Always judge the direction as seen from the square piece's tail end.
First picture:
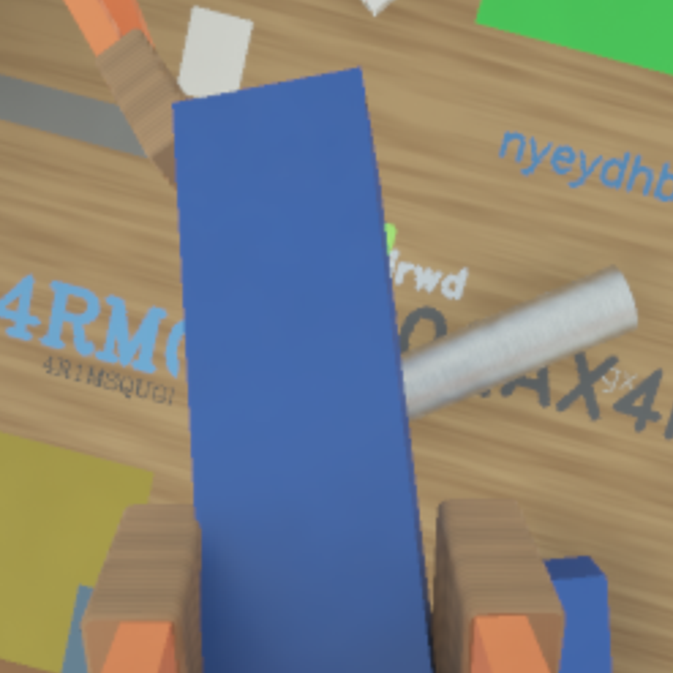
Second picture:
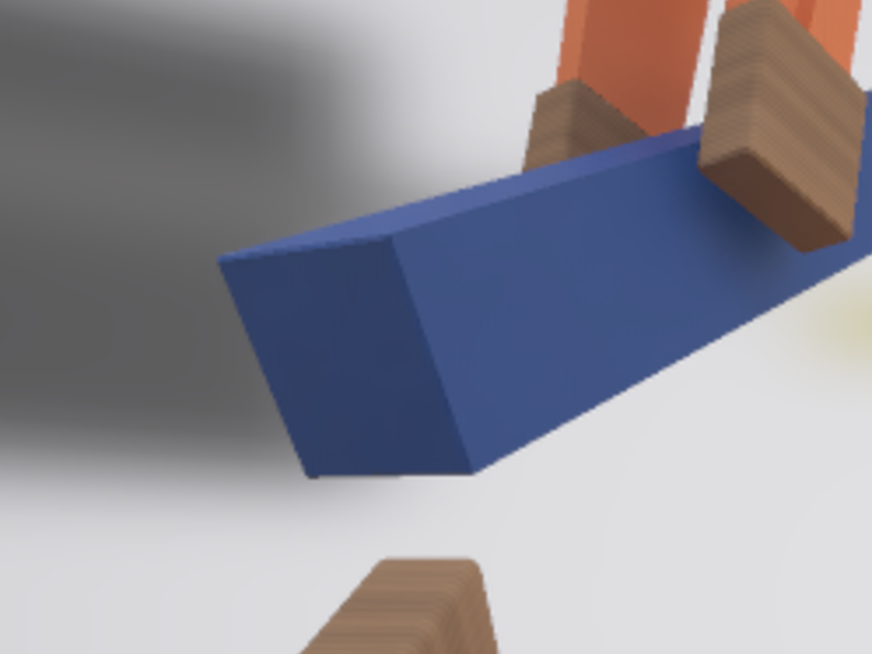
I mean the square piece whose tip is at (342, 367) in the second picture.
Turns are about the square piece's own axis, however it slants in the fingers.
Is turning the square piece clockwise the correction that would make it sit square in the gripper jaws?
yes
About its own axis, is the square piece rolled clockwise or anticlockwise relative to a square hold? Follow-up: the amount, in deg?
anticlockwise, 8.9°
